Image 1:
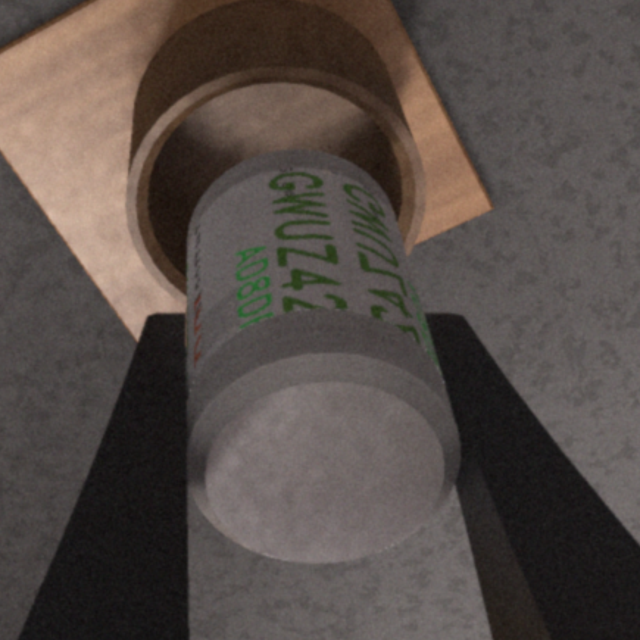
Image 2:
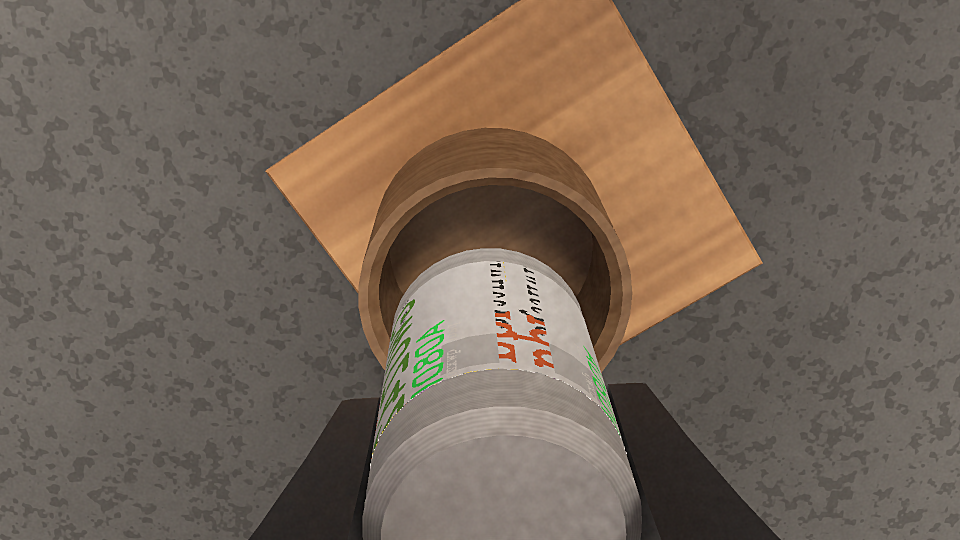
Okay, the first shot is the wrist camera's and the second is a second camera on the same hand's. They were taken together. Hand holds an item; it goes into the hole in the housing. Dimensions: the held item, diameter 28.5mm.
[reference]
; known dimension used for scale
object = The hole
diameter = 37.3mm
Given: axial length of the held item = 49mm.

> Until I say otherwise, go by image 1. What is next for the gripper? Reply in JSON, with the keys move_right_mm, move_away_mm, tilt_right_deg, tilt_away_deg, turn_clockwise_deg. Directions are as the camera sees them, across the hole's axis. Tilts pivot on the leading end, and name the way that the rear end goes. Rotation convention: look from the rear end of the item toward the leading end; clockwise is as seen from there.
{"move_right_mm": -1.6, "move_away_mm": 0.7, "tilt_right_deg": 0, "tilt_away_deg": 0, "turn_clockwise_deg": 0}
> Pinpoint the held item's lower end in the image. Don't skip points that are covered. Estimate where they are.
(291, 235)
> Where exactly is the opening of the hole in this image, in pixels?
(275, 206)
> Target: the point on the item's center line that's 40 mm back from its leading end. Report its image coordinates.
(316, 422)
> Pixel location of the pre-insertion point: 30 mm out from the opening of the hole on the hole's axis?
(291, 324)
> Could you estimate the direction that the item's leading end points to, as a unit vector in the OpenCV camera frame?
[0.01, -0.50, 0.86]
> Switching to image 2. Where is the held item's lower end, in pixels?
(488, 333)
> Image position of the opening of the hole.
(495, 300)
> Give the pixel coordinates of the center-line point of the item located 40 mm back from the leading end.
(499, 490)
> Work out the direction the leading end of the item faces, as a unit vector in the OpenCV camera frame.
[-0.02, -0.36, 0.93]
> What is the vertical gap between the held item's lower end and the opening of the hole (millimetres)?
9.9 mm
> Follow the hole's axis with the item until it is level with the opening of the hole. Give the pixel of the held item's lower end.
(486, 306)
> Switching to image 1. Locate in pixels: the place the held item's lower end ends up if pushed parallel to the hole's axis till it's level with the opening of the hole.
(285, 200)
